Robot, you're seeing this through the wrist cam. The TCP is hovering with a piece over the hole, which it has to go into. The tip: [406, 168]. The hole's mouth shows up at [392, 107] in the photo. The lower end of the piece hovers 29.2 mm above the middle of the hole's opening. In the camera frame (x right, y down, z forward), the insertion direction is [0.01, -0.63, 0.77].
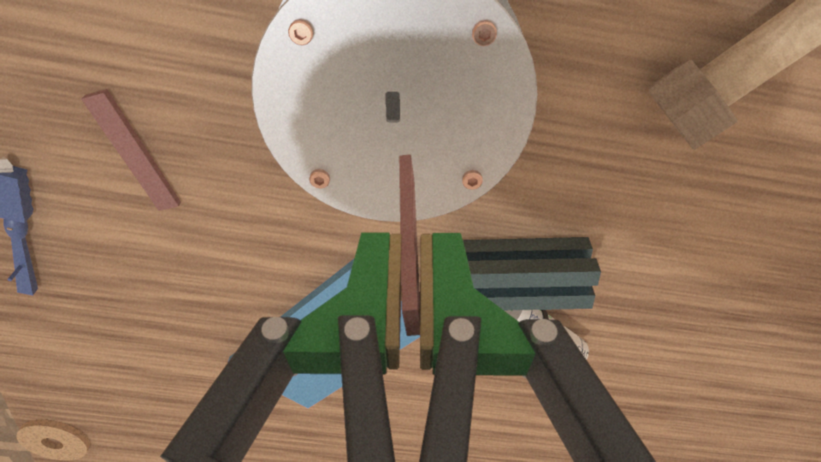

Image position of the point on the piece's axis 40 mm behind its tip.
[410, 293]
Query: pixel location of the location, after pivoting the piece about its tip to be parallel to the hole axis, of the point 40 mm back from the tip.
[402, 278]
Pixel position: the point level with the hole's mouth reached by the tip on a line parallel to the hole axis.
[408, 114]
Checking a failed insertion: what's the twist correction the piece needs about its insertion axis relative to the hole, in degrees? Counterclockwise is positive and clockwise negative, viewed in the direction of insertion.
-6°
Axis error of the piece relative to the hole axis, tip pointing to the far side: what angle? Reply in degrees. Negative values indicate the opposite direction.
-6
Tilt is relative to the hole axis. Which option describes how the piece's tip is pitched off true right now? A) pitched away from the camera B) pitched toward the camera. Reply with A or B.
B
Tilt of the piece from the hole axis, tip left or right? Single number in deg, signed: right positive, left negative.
-3
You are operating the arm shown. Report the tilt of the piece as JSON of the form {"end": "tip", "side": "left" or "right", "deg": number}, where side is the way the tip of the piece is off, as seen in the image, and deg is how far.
{"end": "tip", "side": "left", "deg": 3}
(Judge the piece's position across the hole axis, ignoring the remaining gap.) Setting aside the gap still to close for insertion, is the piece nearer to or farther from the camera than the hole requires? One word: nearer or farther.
farther
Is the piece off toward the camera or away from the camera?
away from the camera
